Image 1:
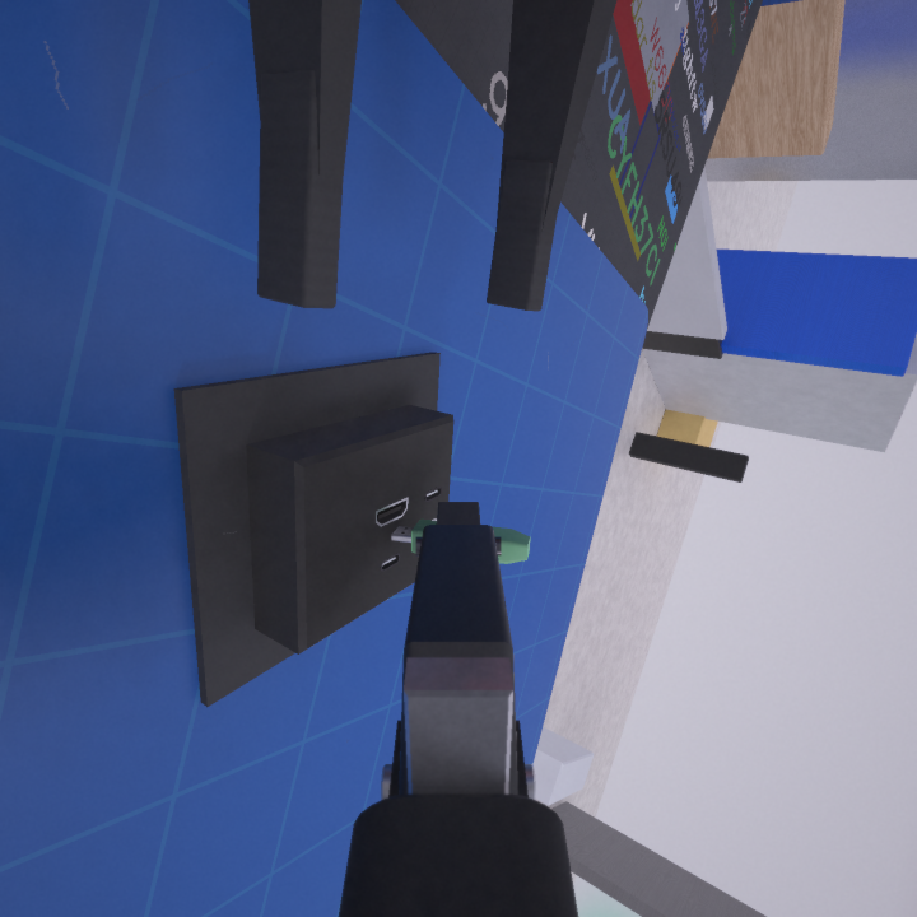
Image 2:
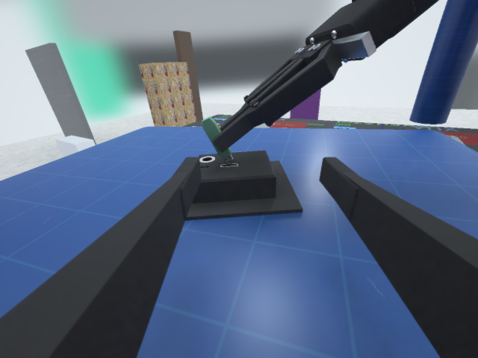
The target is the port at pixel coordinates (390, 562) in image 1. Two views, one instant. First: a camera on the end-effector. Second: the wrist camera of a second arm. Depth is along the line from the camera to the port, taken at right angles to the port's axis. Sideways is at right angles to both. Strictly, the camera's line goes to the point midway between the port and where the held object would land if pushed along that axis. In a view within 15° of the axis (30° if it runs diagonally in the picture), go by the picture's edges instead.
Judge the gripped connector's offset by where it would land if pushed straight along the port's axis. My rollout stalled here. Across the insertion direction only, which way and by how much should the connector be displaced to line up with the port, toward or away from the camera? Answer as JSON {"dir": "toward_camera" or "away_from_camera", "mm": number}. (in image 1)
{"dir": "away_from_camera", "mm": 6.2}
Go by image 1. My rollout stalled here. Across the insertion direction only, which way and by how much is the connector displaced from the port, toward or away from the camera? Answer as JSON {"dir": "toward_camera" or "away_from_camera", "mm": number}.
{"dir": "toward_camera", "mm": 6.2}
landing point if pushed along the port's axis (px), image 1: [391, 531]
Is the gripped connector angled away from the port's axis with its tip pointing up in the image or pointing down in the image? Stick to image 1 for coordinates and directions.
down
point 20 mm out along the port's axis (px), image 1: [439, 582]
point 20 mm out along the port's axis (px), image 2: [227, 137]
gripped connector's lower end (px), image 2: [229, 160]
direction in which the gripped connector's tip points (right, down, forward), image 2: [0.43, 0.77, 0.47]
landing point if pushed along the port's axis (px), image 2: [229, 162]
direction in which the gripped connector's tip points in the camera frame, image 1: [-0.97, -0.08, 0.21]
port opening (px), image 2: [229, 157]
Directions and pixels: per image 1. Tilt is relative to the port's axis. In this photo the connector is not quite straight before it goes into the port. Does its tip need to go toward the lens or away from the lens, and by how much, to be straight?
Away from the lens, 17°
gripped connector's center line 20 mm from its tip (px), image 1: [455, 540]
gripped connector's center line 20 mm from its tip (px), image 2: [219, 142]
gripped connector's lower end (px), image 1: [395, 533]
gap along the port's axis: 1.6 mm
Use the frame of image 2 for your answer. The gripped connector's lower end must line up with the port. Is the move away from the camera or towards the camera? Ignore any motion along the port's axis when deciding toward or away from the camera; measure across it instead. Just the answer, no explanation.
away
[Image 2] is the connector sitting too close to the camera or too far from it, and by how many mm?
too close to the camera, 11.1 mm
